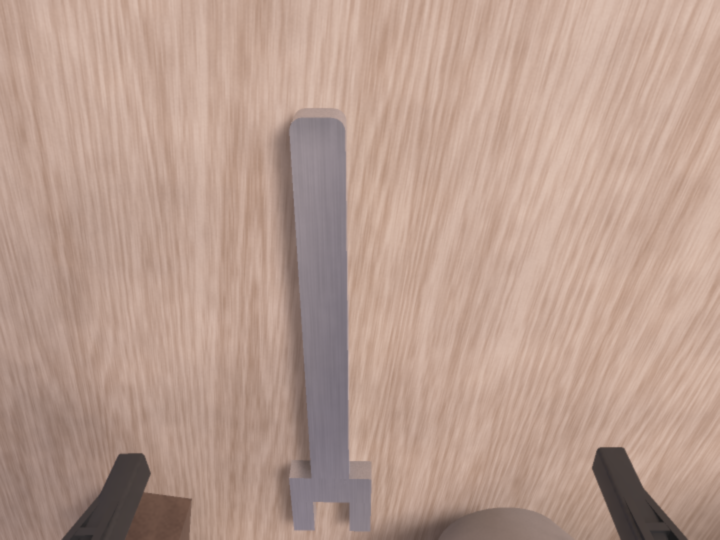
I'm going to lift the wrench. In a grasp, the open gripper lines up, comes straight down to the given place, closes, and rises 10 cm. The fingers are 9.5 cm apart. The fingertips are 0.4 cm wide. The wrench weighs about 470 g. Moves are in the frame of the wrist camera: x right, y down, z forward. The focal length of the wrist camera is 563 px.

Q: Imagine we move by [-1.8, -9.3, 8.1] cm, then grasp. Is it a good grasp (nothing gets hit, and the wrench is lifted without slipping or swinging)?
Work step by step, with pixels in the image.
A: Open fingertips: [183, 128] and [448, 120]
Their height above the table: 0.5 cm
Way in: clear.
The fingers overlap it by 0.7 cm from their tips.
Width at the pads: 1.8 cm
Once gripped, the pads press on it head-on.
Weight: about 470 g
Center of mass: [327, 383], 12.4 cm horizontally from the middle of where it's gripped
That's more twist than the pads can resist.
Answer: No

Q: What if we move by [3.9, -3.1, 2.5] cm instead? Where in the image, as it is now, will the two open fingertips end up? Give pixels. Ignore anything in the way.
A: [336, 309] and [708, 301]

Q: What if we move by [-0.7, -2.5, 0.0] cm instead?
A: [117, 349] and [561, 341]
